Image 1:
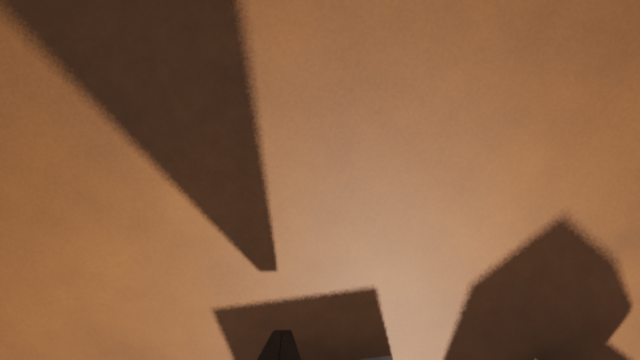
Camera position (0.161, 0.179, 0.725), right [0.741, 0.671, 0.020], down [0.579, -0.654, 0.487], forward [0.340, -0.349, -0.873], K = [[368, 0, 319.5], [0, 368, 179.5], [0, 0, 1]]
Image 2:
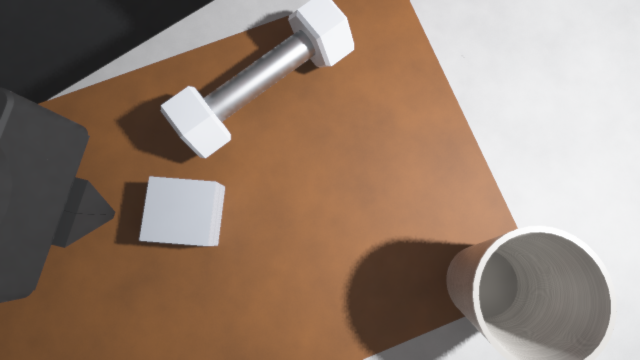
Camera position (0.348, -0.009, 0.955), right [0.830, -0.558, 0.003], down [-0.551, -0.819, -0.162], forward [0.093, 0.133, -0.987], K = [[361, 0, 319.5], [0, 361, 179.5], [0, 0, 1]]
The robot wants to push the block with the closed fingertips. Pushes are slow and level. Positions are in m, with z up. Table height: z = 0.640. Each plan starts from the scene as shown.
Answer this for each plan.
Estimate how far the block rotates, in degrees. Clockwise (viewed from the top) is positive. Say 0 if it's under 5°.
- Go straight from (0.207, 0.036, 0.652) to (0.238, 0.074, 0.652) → 17
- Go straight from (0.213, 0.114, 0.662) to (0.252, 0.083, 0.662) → 0
